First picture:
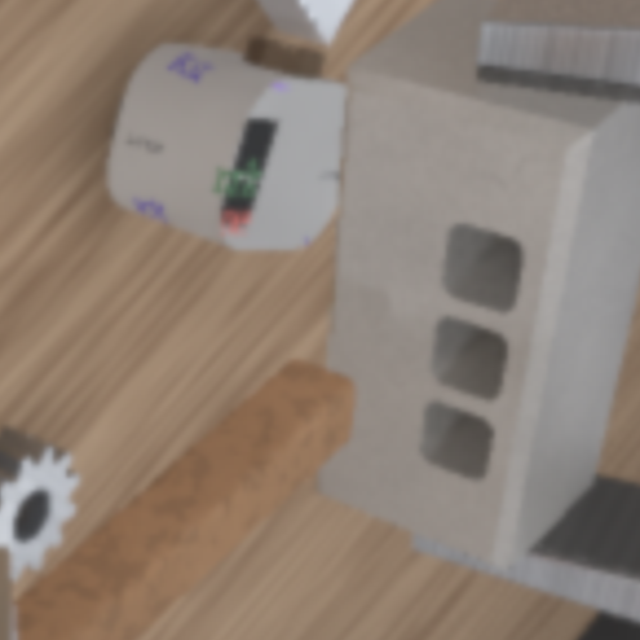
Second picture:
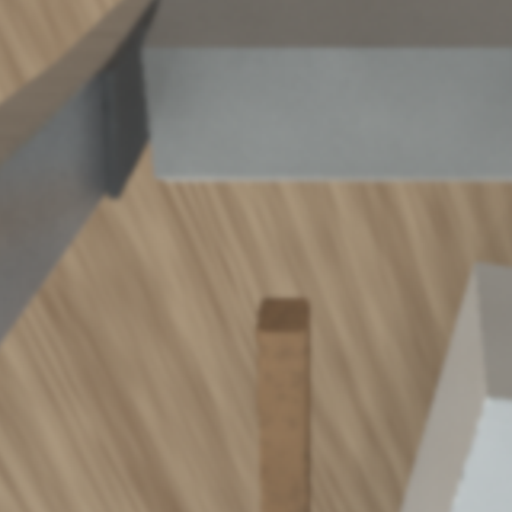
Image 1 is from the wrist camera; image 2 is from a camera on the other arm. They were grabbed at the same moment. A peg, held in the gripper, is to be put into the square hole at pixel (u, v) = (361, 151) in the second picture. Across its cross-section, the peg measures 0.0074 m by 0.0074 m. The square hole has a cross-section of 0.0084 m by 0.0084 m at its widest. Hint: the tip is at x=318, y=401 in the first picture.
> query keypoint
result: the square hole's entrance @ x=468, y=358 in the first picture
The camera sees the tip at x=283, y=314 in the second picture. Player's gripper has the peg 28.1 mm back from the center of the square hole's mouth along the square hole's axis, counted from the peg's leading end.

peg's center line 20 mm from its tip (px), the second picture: x=284, y=422
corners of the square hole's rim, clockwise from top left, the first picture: x=437, y=312, x=510, y=336, x=498, y=405, x=428, y=379
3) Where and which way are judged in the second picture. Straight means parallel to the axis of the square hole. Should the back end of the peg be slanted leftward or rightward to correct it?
It should be slanted rightward.
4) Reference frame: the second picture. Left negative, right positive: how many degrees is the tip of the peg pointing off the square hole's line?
2°
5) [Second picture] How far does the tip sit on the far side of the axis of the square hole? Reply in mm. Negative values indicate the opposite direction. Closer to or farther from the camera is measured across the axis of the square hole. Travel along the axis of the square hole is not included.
1.1
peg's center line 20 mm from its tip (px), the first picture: x=194, y=514
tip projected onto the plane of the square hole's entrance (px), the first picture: x=481, y=258
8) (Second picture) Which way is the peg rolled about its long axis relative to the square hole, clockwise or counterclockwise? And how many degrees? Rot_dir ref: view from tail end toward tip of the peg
1° clockwise
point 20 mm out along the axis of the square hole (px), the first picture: x=360, y=457
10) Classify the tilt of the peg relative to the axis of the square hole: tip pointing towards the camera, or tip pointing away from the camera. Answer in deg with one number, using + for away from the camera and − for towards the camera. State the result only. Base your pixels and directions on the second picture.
2
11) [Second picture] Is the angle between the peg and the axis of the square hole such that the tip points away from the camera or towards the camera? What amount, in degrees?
2° away
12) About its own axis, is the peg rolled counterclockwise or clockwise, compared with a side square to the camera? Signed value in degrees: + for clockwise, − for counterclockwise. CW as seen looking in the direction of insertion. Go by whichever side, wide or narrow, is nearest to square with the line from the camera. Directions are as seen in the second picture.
-5
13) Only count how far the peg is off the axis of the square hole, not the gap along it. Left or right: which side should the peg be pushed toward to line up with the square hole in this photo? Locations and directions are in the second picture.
right
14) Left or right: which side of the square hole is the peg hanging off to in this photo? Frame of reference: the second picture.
left
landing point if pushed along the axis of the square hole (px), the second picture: x=275, y=150
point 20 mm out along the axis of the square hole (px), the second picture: x=363, y=270
